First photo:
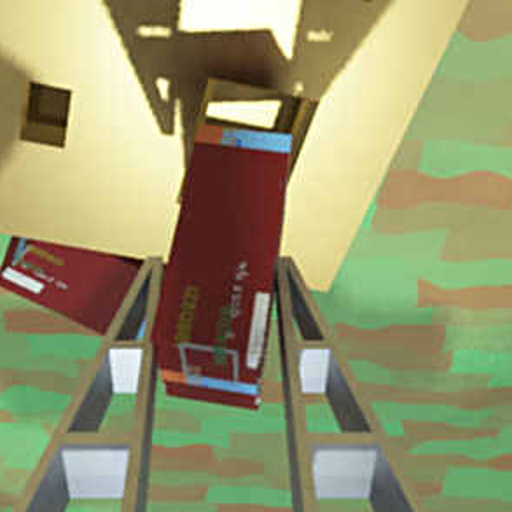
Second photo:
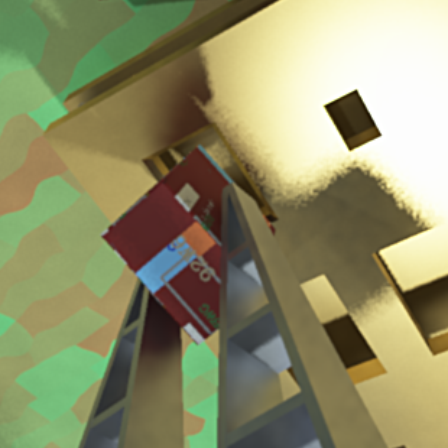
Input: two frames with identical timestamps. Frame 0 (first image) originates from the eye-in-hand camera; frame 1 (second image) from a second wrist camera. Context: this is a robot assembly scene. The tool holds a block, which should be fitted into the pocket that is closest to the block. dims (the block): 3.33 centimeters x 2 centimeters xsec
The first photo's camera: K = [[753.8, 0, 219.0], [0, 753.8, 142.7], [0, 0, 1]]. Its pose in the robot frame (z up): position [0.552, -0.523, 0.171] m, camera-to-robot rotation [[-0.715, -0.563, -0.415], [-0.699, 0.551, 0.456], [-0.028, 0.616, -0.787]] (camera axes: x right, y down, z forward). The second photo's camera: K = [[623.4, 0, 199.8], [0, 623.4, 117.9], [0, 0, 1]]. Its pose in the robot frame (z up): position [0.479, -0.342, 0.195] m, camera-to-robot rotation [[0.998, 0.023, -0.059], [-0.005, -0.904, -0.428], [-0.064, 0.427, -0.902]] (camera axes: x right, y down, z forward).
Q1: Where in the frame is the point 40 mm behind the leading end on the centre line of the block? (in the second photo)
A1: (187,251)
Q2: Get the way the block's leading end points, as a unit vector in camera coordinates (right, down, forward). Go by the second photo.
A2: [0.17, -0.12, 0.98]
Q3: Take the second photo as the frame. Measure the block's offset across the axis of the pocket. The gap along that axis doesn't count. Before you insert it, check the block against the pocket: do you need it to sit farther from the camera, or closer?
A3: Closer
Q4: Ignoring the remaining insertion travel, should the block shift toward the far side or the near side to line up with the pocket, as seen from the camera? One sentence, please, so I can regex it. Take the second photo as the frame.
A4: It should shift toward the near side.
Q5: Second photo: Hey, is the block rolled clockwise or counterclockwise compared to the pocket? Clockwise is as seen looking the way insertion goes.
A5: counterclockwise
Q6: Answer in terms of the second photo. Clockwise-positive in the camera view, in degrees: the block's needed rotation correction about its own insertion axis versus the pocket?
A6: 13.2°
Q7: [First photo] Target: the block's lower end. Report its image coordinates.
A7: (245,170)
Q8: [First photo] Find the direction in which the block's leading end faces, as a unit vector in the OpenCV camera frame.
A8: [0.17, -0.81, 0.56]
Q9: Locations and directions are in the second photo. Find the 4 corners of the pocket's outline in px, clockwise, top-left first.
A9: (150,162), (212,129), (270,217), (210,245)
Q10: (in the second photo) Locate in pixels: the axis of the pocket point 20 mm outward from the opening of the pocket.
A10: (208,228)
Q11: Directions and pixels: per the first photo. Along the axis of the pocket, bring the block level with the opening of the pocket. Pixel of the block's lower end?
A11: (245,150)
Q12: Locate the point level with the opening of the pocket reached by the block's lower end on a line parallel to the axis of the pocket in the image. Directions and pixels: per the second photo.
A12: (214,193)
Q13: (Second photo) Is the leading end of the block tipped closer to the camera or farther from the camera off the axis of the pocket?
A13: farther
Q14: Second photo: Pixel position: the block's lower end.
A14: (213,207)
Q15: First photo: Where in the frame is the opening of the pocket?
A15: (243,155)
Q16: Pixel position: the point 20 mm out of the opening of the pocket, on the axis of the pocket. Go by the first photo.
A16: (243,212)
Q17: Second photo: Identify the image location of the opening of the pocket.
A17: (211,190)
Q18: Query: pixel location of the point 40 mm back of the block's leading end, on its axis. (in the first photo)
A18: (215,336)
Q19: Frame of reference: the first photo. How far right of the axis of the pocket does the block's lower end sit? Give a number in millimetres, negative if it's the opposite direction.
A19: 0
